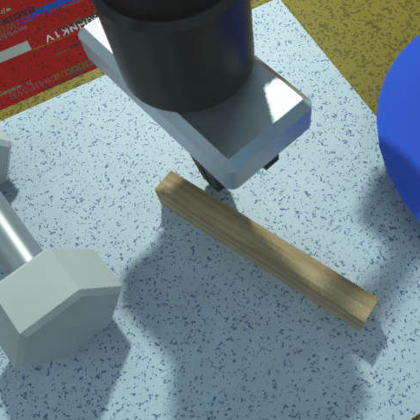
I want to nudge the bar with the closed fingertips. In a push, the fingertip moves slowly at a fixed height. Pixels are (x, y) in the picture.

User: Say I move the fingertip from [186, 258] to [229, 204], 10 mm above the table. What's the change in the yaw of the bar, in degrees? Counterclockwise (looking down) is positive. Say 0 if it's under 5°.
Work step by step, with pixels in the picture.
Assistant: In the picture, it goes mostly up.
The center of mass is at [261, 247].
The push's line passes left of the center of mass.
Pushing up, left of the center of mass, turns it clockwise.
Answer: -20
